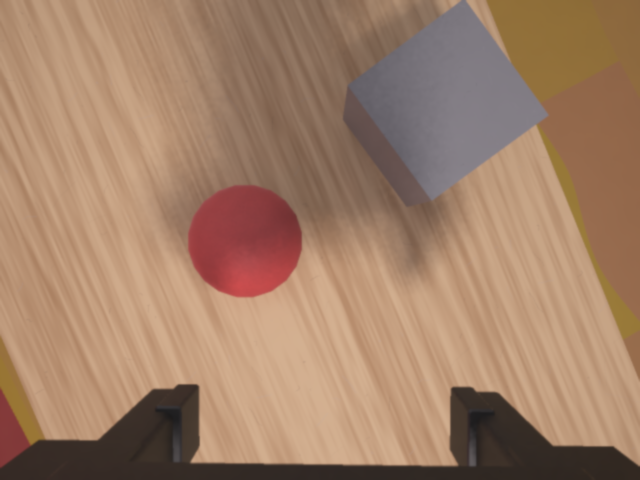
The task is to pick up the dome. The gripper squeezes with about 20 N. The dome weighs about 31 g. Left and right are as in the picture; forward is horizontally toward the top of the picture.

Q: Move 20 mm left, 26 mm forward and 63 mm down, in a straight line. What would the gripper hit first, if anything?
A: Nothing
